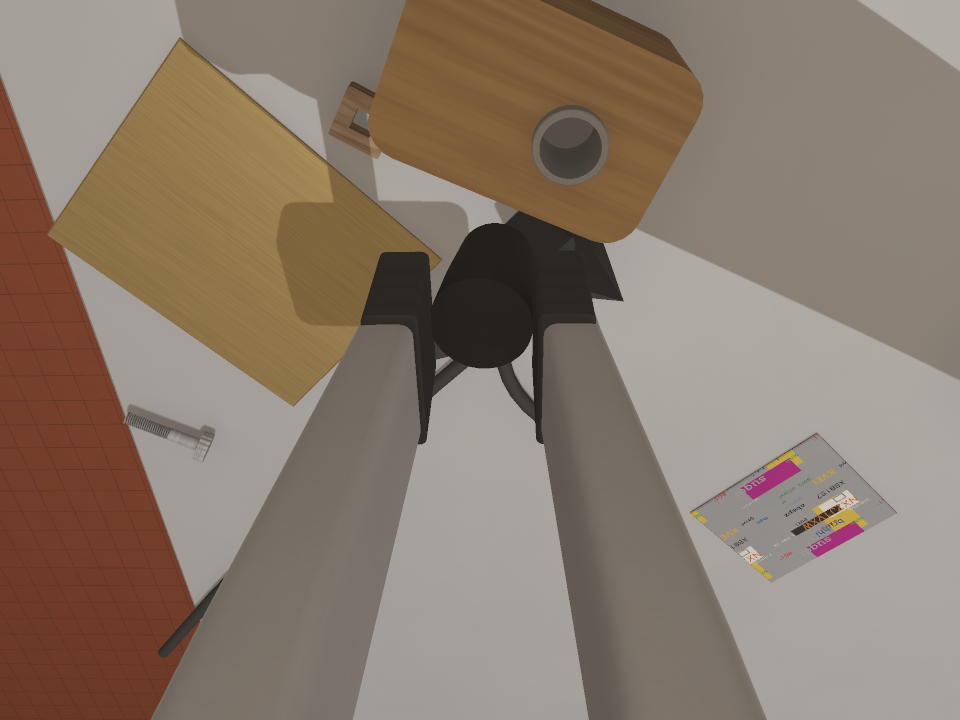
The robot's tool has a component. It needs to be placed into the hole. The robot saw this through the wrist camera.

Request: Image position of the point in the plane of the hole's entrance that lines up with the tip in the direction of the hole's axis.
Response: (505, 141)
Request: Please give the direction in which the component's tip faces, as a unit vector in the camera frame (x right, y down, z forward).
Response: [0.11, -0.55, 0.83]
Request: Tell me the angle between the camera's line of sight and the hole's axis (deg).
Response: 19°
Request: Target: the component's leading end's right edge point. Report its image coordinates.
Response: (533, 257)
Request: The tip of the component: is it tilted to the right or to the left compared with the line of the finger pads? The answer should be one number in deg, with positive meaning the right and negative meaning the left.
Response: +5
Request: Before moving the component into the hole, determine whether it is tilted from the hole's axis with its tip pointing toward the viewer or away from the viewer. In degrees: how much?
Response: 0°
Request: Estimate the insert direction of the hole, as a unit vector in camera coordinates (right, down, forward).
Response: [0.04, -0.55, 0.83]
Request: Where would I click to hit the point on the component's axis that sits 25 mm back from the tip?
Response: (483, 314)
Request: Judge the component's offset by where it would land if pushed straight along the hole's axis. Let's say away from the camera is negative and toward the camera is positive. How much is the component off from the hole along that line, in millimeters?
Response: +3 mm
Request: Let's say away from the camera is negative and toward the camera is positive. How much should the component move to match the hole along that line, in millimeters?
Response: -3 mm
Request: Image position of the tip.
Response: (496, 257)
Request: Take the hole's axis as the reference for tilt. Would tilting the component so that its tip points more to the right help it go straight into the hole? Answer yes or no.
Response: no
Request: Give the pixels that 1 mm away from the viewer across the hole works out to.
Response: 3.2
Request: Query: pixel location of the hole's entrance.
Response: (570, 148)
